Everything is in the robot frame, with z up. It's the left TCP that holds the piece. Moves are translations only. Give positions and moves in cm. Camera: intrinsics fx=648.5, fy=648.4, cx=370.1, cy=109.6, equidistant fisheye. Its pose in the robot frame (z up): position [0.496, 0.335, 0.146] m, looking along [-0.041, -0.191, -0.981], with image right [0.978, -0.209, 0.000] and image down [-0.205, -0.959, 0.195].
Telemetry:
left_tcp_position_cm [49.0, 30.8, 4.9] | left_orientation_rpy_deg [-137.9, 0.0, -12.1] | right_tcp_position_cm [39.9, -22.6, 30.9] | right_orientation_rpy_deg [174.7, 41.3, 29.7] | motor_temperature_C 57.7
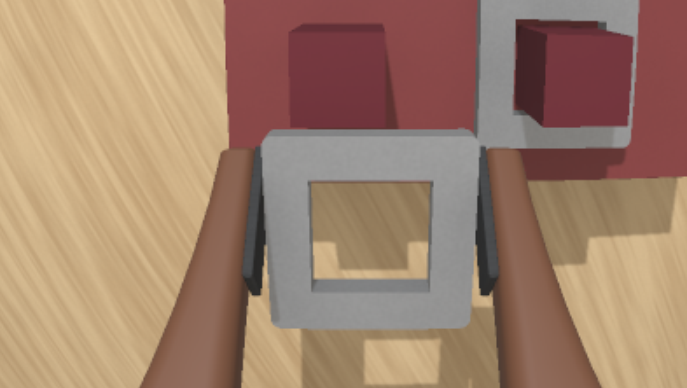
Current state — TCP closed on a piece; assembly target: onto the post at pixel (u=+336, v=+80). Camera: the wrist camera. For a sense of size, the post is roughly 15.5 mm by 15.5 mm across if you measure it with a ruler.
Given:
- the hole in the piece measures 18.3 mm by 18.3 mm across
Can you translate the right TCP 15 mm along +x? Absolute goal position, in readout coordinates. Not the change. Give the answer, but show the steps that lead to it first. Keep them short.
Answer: Now at [39.9, -22.6, 30.9]
Move by [1.5, 0.0, 0.0]
x: 39.9 + 1.5 = 41.4
y: -22.6 + 0.0 = -22.6
z: 30.9 + 0.0 = 30.9
Answer: [41.4, -22.6, 30.9]
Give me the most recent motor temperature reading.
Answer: 57.7 C
